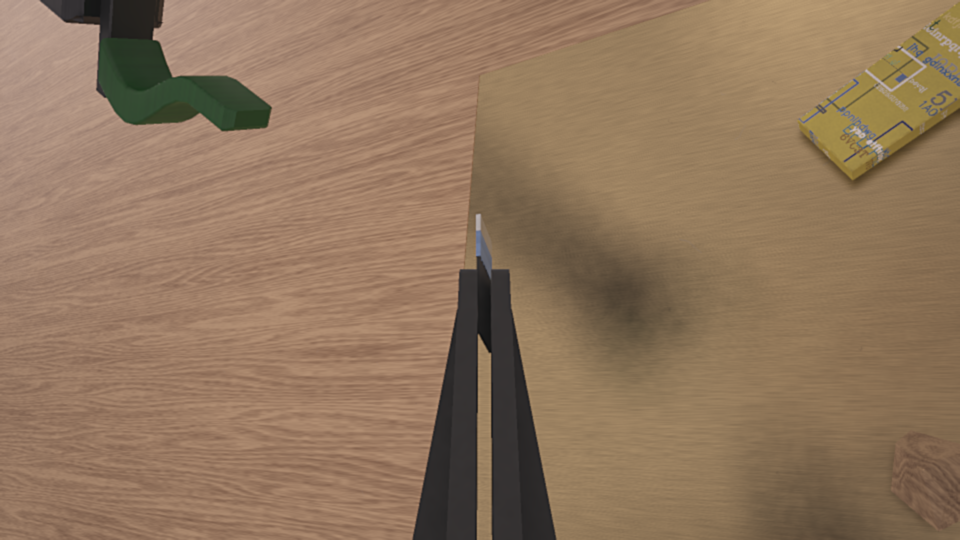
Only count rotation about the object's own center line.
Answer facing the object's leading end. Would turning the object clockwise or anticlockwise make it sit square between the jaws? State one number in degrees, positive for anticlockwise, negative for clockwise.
14

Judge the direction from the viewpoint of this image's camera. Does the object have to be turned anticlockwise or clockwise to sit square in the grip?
clockwise

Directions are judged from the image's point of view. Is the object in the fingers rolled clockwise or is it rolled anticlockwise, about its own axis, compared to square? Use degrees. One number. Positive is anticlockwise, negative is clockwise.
14
